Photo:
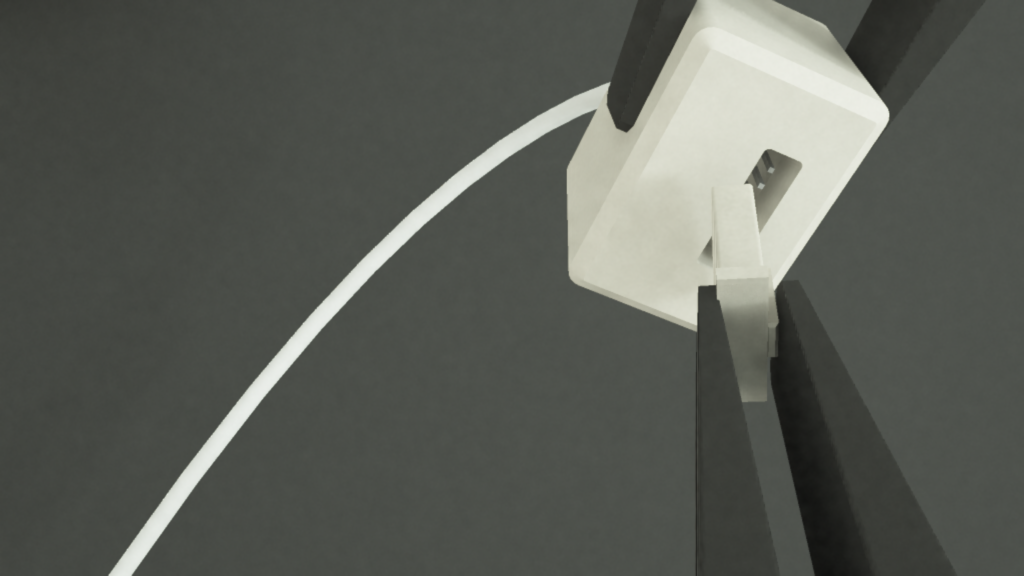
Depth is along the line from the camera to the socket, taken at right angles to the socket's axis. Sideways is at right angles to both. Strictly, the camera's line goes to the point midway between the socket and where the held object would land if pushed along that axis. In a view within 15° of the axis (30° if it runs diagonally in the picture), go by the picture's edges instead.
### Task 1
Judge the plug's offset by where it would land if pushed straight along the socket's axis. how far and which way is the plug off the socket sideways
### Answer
3.0 mm left

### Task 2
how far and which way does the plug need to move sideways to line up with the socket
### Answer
3.0 mm right

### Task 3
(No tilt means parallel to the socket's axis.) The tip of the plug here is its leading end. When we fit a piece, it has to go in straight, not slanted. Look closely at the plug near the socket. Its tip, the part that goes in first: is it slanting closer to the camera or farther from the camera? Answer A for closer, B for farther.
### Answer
A

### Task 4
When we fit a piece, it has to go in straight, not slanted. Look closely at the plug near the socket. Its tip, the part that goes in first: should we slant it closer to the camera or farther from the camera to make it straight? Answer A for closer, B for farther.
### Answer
B

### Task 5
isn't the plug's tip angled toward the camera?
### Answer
yes

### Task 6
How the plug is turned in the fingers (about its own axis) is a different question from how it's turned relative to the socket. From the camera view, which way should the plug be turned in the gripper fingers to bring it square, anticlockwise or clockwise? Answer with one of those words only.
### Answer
clockwise

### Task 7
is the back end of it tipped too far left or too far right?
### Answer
left

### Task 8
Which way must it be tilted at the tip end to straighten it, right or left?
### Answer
left

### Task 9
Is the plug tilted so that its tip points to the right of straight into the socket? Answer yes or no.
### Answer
yes

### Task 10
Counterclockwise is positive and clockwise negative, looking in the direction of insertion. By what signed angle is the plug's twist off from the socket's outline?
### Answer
+31°

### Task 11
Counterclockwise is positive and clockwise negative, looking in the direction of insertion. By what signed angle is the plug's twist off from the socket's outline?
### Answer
+31°

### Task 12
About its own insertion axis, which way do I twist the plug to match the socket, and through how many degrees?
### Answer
Clockwise, through 31 degrees.
